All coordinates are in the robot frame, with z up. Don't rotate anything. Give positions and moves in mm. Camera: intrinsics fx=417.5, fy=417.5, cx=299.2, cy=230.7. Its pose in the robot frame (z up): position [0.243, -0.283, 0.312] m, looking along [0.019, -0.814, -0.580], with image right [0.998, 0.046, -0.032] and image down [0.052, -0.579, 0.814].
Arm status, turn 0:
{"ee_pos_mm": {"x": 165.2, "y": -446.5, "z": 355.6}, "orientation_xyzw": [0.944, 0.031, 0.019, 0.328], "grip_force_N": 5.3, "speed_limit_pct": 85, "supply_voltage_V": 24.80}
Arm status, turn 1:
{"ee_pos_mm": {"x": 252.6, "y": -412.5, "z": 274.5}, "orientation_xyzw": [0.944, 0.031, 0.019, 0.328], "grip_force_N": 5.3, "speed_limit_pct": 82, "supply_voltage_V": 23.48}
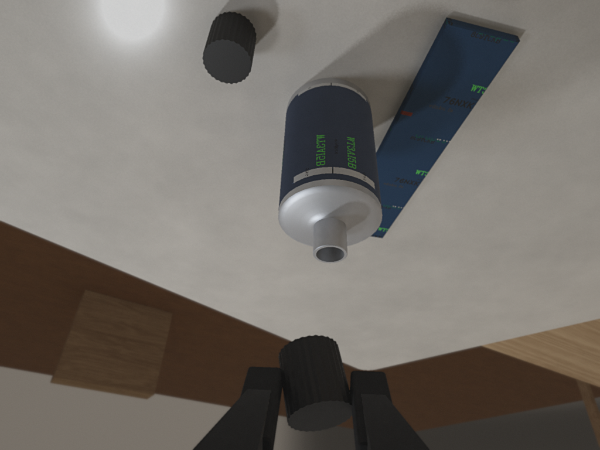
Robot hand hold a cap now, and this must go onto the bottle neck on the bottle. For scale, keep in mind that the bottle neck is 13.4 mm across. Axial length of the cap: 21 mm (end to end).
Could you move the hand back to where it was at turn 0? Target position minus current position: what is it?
{"x": -87.4, "y": -34.0, "z": 81.1}

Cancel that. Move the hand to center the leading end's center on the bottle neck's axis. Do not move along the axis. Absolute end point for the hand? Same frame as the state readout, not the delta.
{"x": 260.6, "y": -418.0, "z": 274.5}

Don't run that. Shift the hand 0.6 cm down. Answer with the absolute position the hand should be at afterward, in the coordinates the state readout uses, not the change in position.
{"x": 252.6, "y": -412.5, "z": 268.5}
